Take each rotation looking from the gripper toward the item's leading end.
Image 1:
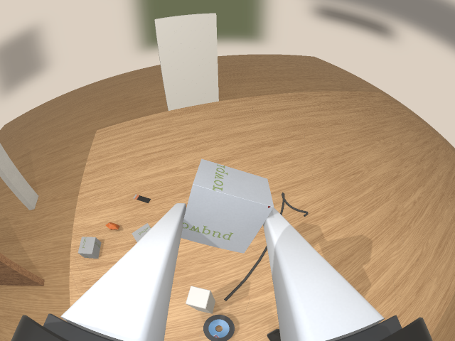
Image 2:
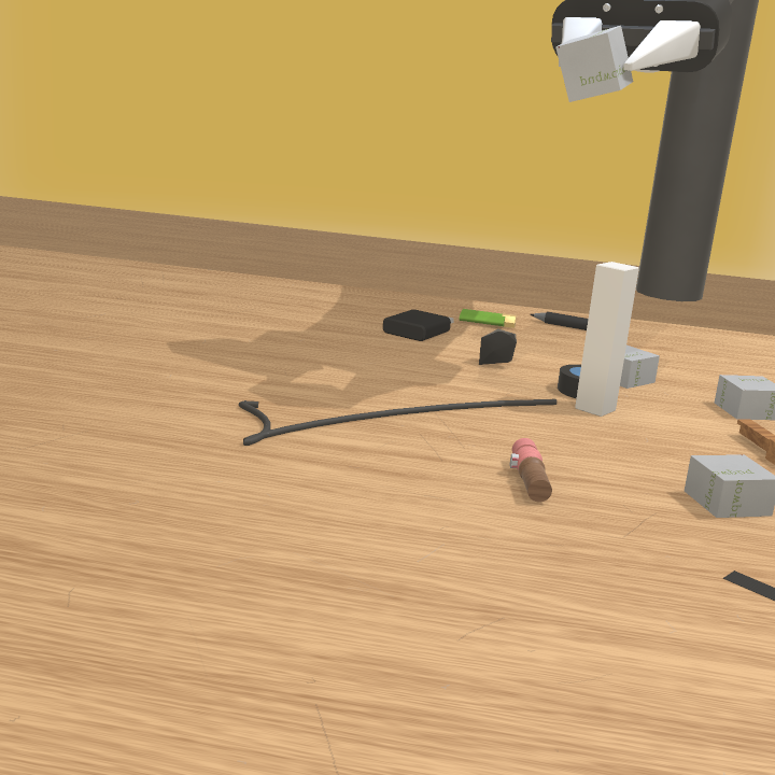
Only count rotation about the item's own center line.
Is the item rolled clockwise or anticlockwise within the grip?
Clockwise
